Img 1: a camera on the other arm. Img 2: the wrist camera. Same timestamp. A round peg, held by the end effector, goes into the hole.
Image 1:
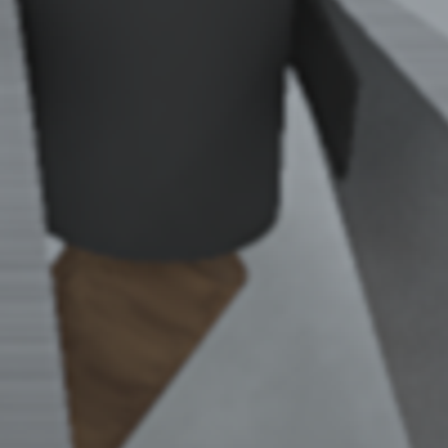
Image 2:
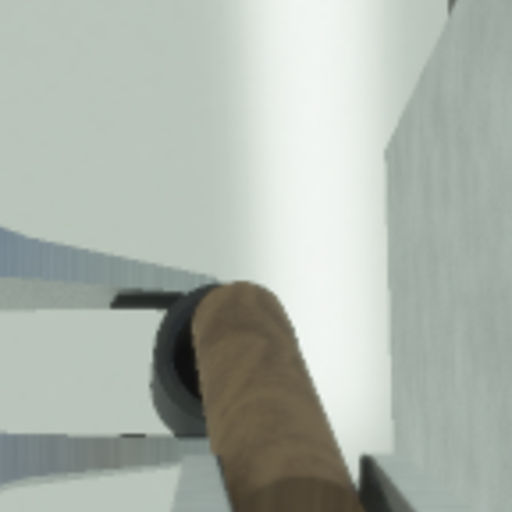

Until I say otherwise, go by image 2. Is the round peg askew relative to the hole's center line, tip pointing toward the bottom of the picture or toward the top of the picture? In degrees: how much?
32.2° up

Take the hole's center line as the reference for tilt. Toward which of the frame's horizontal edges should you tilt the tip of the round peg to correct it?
Toward the bottom edge
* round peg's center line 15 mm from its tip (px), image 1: (102, 333)
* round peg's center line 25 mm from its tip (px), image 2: (254, 379)
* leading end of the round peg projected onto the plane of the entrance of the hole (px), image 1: (181, 186)

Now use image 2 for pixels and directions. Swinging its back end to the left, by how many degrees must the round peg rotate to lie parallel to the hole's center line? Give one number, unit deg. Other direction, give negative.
0.3
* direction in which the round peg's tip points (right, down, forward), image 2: [-0.04, -0.39, 0.92]
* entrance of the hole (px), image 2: (226, 353)

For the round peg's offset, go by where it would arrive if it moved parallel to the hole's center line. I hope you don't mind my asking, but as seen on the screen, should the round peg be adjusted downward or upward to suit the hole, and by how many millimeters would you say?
Downward, 4.1 mm

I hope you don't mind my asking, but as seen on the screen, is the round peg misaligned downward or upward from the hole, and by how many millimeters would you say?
Upward, 4.1 mm
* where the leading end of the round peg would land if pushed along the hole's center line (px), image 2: (237, 332)
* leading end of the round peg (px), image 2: (240, 326)
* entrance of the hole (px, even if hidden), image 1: (146, 195)
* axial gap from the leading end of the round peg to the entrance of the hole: 4.9 mm
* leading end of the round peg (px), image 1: (179, 228)
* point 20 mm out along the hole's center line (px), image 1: (140, 364)

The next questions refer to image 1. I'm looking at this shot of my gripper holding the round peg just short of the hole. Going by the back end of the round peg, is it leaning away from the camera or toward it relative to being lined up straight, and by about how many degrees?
Toward the camera, 6.0°

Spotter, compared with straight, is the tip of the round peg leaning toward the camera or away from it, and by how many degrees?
Away from the camera, 6.0°

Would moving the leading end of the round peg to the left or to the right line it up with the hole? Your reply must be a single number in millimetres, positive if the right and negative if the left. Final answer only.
-3.6

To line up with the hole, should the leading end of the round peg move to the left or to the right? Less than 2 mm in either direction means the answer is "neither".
left
